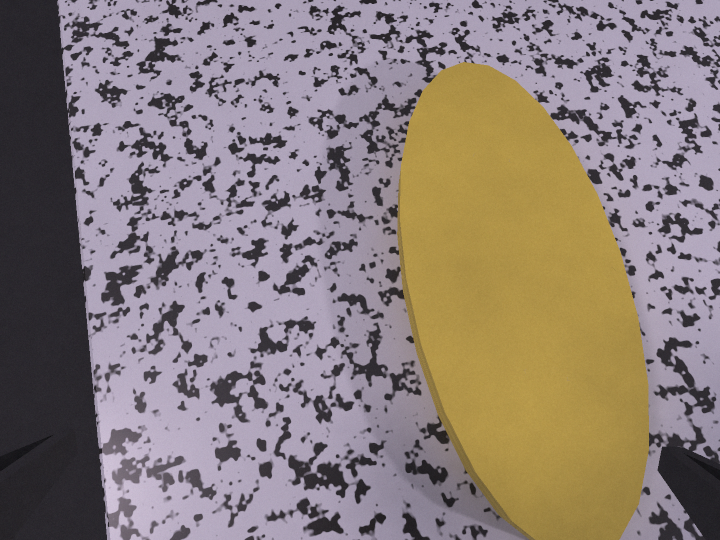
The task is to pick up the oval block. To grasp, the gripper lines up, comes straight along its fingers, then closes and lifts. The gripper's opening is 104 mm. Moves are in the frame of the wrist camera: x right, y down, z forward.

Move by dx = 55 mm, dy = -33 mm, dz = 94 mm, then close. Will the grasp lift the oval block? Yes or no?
Yes

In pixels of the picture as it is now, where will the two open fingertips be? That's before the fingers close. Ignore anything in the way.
[371, 263] and [655, 270]

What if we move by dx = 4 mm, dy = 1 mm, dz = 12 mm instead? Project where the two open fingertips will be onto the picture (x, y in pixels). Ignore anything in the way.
[127, 427] and [642, 442]

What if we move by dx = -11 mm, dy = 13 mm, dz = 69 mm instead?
[164, 408] and [491, 418]

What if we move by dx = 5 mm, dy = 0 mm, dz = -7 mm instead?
[80, 455] and [715, 474]

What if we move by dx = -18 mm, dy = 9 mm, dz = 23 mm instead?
[52, 444] and [514, 458]

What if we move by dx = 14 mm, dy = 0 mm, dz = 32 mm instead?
[208, 395] and [637, 407]

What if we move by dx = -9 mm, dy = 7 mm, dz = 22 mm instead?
[93, 438] and [560, 452]
